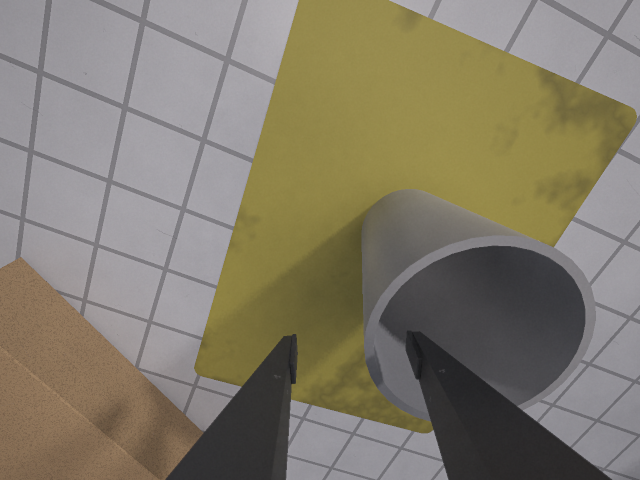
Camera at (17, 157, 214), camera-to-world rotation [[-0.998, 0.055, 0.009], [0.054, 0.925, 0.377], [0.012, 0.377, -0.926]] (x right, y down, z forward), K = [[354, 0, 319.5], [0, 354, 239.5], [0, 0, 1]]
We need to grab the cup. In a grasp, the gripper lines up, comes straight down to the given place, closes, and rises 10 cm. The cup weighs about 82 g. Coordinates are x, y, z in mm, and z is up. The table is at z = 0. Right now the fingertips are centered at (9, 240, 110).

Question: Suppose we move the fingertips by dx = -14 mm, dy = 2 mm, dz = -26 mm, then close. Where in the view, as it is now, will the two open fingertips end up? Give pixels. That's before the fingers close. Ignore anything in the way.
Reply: (332, 307) and (423, 304)

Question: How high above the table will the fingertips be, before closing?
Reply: 84 mm

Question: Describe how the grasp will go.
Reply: It's held firmly, and lifts cleanly.

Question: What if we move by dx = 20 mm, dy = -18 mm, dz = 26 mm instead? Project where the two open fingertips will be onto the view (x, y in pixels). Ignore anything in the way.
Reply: (212, 355) and (355, 350)
